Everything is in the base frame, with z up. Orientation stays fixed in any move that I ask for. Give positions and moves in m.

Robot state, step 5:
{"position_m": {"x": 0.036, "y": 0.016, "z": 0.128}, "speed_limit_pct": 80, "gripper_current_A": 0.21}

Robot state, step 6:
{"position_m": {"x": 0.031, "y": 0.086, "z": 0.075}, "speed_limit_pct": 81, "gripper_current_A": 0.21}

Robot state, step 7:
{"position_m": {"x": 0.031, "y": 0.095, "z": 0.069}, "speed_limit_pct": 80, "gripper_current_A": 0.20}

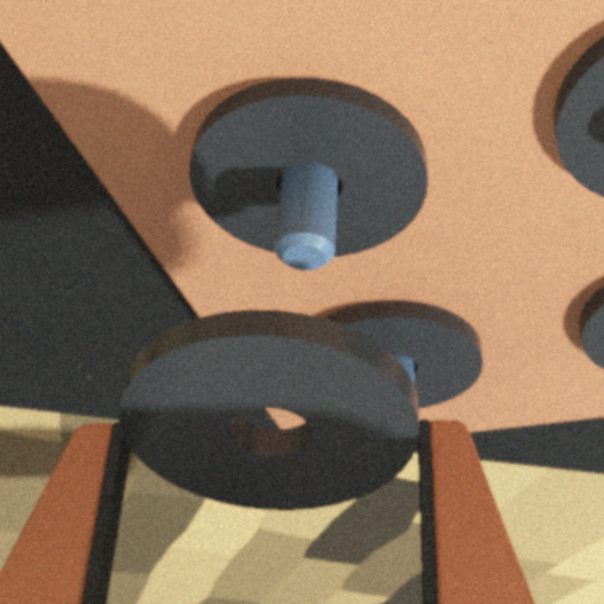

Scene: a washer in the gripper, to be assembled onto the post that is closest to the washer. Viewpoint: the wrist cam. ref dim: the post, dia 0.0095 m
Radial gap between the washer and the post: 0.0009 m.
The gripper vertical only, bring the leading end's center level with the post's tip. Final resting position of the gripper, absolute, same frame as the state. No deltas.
{"x": 0.031, "y": 0.095, "z": 0.043}
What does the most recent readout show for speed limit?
80%
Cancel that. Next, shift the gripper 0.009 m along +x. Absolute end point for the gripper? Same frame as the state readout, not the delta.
{"x": 0.040, "y": 0.095, "z": 0.069}
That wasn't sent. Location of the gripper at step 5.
{"x": 0.036, "y": 0.016, "z": 0.128}
